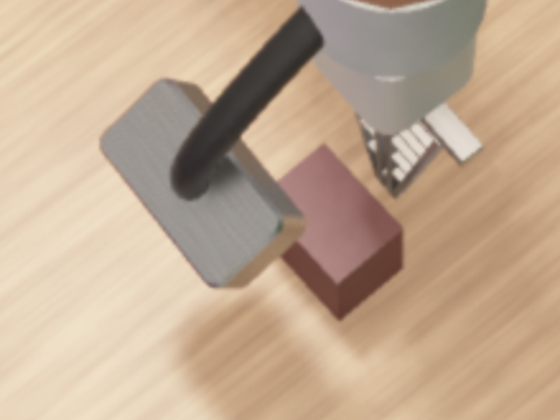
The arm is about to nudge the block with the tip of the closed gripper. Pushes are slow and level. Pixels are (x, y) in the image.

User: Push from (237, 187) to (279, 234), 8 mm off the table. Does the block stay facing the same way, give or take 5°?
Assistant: No
